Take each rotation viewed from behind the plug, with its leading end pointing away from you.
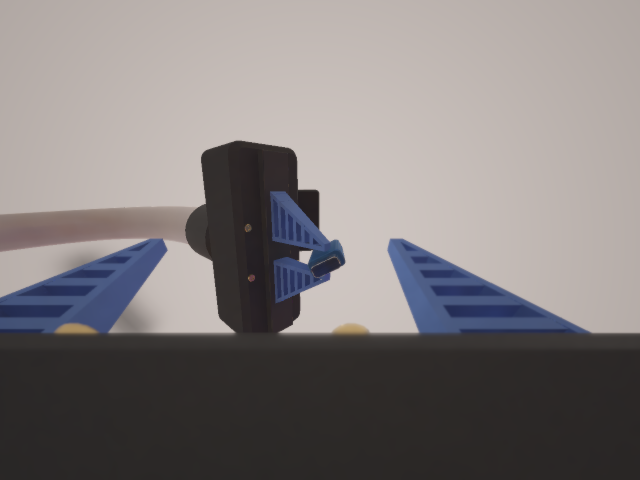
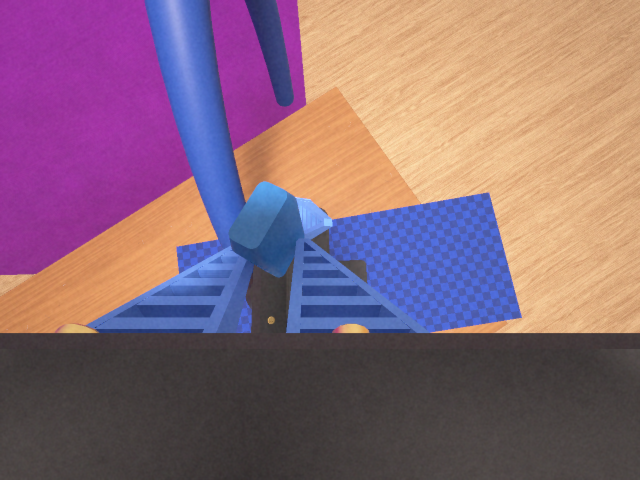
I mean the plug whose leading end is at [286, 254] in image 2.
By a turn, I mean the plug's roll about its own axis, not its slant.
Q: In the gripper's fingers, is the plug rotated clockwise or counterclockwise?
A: clockwise
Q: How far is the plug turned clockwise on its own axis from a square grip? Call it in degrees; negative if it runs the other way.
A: 27
